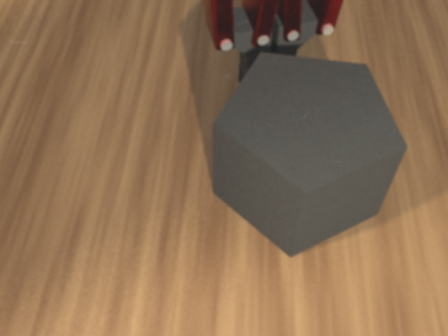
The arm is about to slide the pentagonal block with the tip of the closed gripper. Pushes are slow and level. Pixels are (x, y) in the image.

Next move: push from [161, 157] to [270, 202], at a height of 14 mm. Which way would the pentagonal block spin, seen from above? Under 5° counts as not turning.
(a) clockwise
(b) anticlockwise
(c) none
b
